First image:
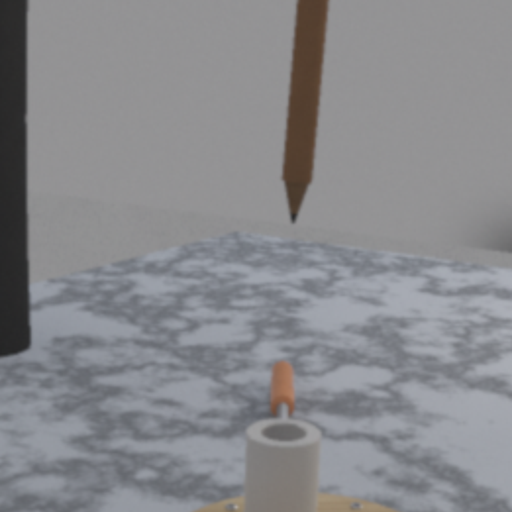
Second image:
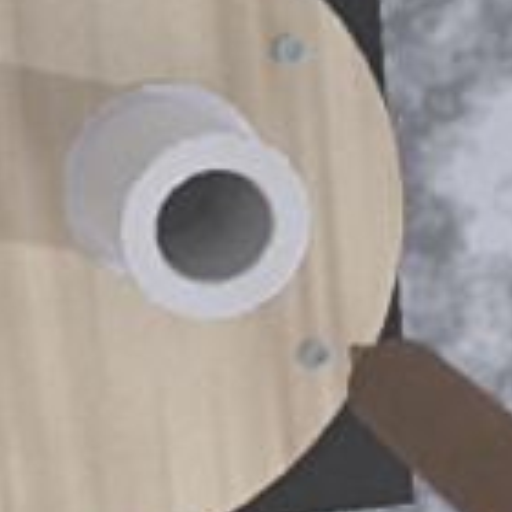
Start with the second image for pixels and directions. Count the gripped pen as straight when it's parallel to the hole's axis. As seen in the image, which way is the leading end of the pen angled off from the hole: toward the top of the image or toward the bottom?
top
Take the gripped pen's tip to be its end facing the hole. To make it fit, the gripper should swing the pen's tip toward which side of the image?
Right
